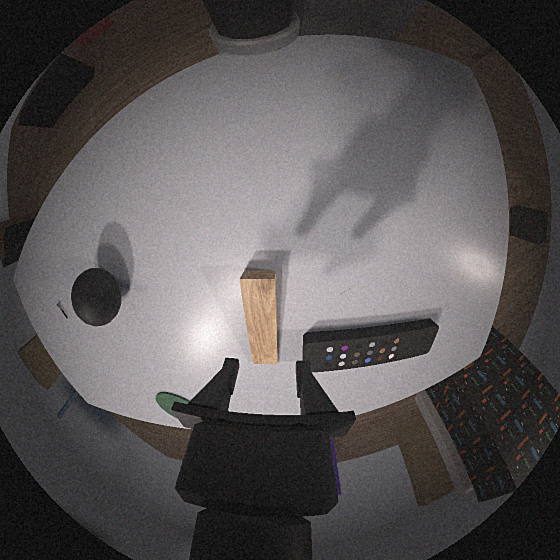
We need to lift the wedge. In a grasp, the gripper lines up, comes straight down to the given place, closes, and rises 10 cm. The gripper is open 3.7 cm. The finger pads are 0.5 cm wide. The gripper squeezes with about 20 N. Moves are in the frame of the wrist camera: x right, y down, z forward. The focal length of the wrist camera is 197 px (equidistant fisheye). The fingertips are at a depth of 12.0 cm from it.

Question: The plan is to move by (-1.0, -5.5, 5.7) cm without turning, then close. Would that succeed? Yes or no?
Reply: Yes

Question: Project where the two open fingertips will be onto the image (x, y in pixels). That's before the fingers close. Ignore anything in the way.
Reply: (239, 279) and (280, 280)

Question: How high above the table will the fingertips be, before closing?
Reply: 0.5 cm

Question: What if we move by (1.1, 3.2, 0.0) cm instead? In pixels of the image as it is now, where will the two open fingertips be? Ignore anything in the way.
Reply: (258, 402) and (310, 402)

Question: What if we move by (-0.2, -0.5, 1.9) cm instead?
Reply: (241, 346) and (291, 348)

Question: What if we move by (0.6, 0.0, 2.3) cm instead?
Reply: (253, 350) and (301, 352)

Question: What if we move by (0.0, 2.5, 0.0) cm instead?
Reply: (241, 393) and (294, 395)
